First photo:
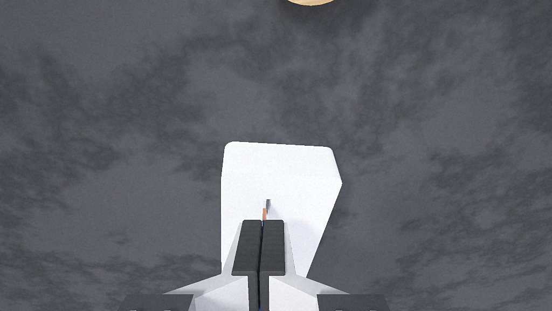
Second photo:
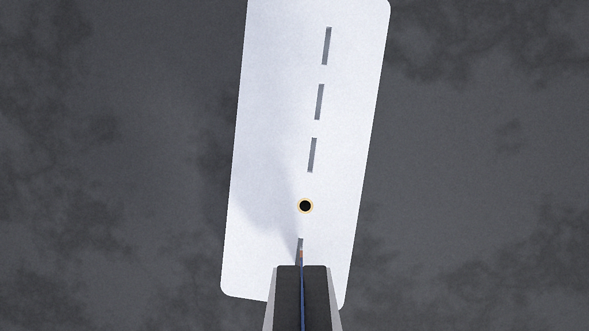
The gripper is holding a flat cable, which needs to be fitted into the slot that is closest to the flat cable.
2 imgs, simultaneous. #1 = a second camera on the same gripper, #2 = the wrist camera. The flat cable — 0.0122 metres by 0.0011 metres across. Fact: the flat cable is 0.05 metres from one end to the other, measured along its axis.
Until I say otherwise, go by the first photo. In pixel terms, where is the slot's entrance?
(267, 209)

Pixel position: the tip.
(265, 209)

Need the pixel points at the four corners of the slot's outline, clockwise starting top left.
(266, 199), (271, 199), (268, 217), (263, 217)

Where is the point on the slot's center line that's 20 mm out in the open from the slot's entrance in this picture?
(269, 249)

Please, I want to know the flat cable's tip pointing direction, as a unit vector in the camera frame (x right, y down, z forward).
[0.00, -0.66, 0.75]

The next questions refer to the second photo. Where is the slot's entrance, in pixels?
(298, 254)

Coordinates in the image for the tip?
(301, 261)

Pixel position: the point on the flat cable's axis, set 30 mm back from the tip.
(302, 307)

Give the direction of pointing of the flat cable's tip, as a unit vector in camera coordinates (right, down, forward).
[0.00, -0.14, 0.99]

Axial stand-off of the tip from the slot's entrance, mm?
1.8 mm

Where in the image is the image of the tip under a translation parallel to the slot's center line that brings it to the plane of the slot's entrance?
(301, 259)

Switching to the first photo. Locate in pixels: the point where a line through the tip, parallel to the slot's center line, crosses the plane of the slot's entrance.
(265, 206)

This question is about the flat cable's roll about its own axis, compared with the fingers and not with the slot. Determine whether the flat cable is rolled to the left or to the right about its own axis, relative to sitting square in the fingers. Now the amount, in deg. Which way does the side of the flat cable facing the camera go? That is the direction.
0 degrees

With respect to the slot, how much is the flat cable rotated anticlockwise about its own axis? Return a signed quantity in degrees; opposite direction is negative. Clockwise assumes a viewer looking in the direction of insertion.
7

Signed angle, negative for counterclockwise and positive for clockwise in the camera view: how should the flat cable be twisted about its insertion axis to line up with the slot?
7°

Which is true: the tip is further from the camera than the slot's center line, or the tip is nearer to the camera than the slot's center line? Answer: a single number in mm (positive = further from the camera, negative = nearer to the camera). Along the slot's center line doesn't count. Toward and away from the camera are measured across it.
-2.0

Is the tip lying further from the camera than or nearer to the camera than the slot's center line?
nearer
